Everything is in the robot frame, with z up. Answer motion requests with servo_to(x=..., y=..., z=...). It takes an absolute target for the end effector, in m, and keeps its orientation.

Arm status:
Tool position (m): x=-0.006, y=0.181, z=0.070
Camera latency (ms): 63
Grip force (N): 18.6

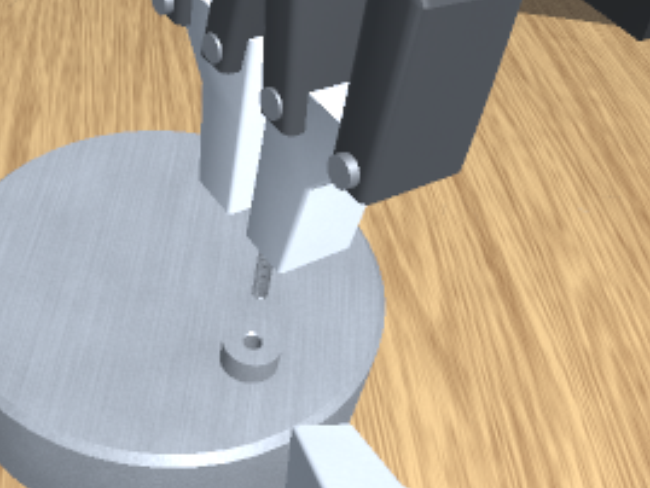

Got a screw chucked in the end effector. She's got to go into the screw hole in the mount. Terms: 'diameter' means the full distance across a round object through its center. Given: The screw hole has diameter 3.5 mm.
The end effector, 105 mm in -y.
servo_to(x=-0.006, y=0.076, z=0.070)

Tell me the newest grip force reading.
18.6 N
